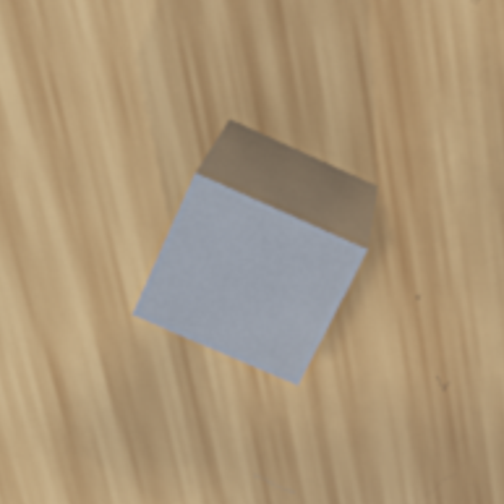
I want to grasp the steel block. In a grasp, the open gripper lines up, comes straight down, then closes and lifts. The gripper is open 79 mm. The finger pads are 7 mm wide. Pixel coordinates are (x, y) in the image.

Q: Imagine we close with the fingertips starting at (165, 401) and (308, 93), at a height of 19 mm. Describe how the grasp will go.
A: It's held firmly, and lifts cleanly.
